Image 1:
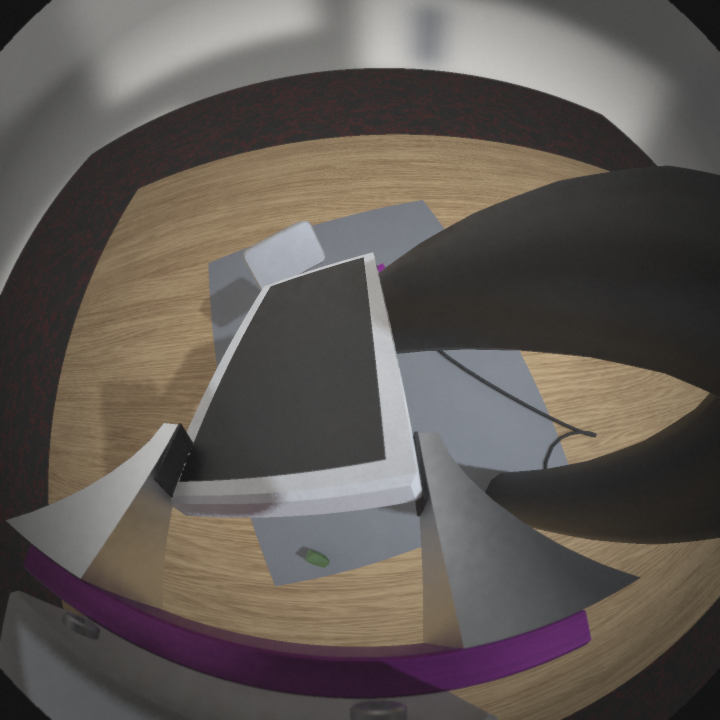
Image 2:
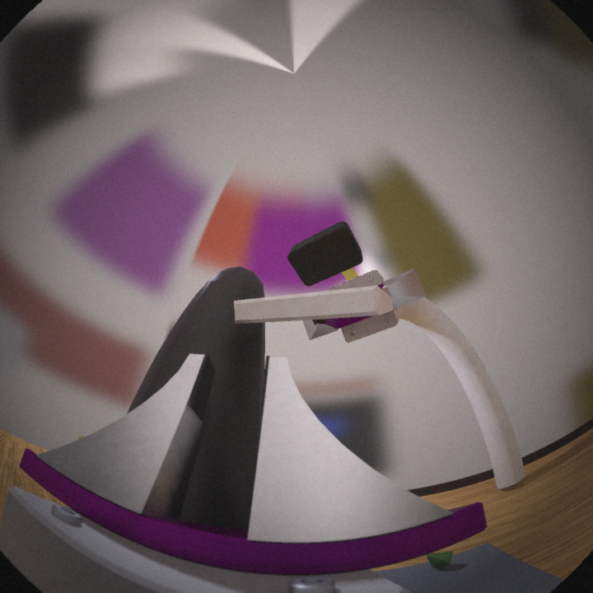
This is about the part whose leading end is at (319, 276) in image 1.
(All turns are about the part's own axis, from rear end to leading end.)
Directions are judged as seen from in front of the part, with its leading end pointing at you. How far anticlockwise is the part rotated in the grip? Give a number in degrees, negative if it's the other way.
-16.1

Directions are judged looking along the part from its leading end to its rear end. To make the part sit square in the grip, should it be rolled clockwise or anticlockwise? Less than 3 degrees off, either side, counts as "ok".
anticlockwise

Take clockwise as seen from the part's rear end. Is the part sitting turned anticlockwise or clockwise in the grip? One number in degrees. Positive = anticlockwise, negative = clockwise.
+16.1

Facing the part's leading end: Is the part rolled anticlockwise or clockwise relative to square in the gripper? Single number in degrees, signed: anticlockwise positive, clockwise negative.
-16.1
